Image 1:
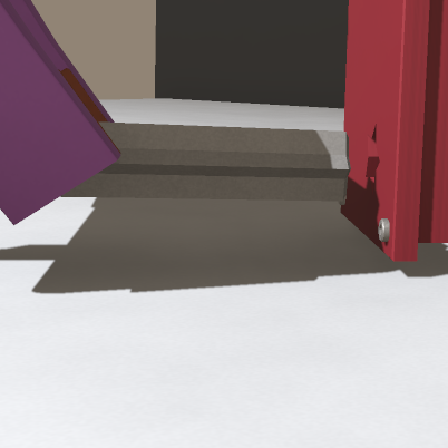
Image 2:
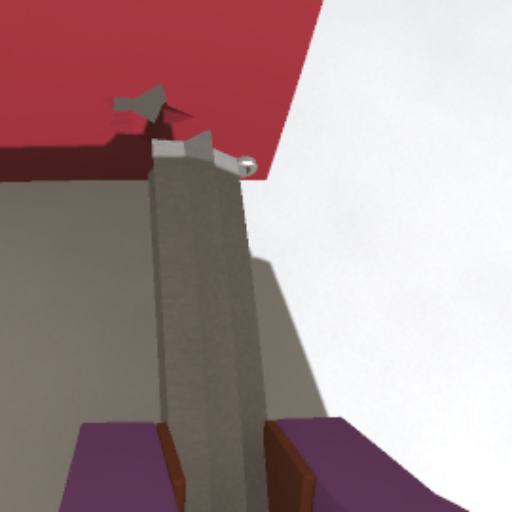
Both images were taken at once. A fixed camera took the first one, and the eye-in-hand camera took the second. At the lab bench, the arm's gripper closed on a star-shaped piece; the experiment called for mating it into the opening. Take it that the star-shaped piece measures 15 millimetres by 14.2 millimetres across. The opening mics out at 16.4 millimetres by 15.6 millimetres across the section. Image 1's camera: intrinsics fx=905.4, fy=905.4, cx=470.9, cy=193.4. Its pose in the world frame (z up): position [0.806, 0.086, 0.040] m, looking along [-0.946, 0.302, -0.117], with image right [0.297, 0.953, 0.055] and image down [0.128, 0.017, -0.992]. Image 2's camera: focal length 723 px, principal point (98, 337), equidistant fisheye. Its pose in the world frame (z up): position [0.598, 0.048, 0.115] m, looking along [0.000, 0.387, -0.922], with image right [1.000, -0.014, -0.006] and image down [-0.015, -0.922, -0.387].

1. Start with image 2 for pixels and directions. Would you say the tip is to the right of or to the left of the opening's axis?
Right

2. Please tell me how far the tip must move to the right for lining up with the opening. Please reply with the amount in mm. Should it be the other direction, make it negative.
-7.0

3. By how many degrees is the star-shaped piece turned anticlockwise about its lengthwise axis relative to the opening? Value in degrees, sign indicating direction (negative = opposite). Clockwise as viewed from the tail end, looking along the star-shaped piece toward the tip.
-0.8

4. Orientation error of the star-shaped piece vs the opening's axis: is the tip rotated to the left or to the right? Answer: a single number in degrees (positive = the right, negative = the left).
0.0

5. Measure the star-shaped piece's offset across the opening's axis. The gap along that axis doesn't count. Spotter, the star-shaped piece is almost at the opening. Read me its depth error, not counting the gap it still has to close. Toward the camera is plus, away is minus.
-1.9 mm

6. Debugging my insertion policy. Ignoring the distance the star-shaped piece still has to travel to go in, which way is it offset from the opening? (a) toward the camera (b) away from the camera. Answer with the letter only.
b
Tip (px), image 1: (346, 165)
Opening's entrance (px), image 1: (372, 158)
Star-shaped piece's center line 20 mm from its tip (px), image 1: (250, 162)
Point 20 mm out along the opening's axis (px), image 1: (282, 155)
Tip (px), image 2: (188, 154)
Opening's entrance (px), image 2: (142, 116)
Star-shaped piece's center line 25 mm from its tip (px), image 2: (201, 292)
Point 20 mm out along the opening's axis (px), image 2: (148, 217)
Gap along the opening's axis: 7.1 mm
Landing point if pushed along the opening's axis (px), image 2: (185, 120)
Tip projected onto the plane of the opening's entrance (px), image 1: (378, 166)

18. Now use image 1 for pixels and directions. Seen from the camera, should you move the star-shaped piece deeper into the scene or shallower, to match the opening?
Deeper
